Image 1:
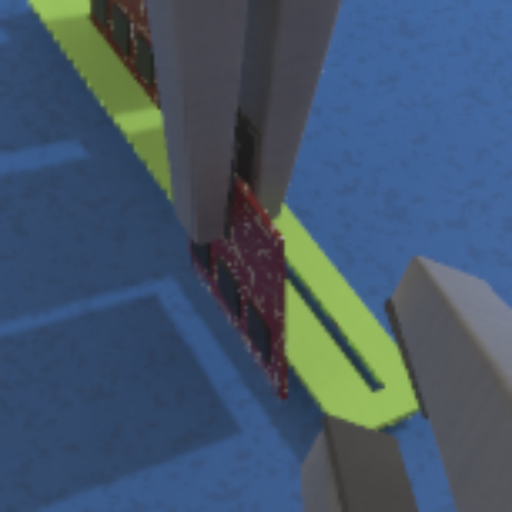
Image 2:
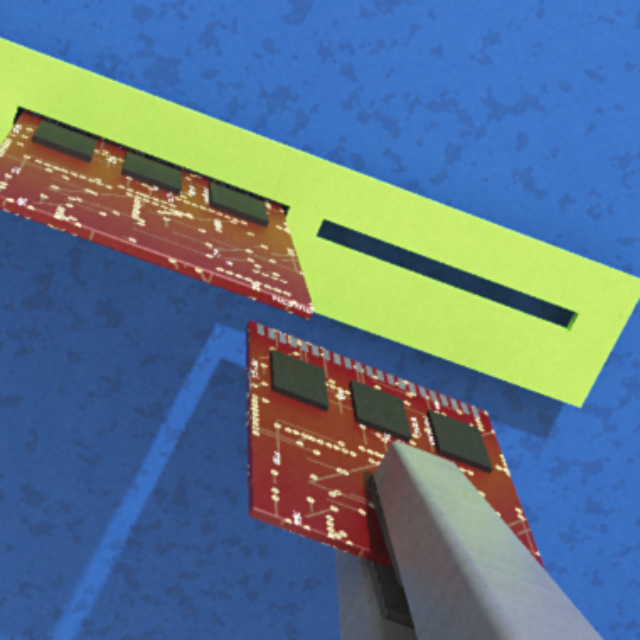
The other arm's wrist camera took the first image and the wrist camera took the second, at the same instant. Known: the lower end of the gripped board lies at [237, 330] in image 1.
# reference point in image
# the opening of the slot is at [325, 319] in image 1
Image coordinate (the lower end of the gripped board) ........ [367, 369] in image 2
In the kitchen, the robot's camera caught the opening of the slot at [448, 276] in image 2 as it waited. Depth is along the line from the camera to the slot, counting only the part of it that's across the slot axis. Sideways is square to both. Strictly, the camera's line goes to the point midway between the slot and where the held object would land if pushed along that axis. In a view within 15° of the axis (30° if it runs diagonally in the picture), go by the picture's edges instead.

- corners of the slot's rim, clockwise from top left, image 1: [268, 255], [281, 250], [386, 387], [372, 393]
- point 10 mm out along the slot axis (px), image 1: [330, 290]
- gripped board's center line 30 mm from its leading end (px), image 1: [232, 245]
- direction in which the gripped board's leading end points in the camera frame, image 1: [0.09, 0.68, 0.72]
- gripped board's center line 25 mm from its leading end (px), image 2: [383, 447]
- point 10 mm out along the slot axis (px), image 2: [461, 295]
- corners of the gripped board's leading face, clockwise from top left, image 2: [251, 320], [484, 410], [480, 417], [247, 327]
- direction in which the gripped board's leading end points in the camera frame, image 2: [0.04, -0.44, 0.90]
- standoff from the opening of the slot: 0.2 mm
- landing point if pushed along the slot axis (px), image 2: [367, 369]
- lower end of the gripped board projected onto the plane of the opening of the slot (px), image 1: [237, 330]
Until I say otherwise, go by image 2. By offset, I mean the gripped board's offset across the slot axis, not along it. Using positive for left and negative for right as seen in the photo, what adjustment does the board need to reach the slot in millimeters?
-19.1 mm
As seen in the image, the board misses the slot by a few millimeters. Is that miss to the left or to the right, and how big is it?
To the left, 19.1 mm
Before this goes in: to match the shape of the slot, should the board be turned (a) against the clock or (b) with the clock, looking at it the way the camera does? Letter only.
a
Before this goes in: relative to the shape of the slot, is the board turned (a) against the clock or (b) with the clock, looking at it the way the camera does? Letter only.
b
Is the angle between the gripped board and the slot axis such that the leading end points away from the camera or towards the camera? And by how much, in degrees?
towards, 4°
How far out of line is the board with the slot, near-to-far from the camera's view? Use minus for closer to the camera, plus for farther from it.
+8.4 mm
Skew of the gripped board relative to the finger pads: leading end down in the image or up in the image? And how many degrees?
up, 7°
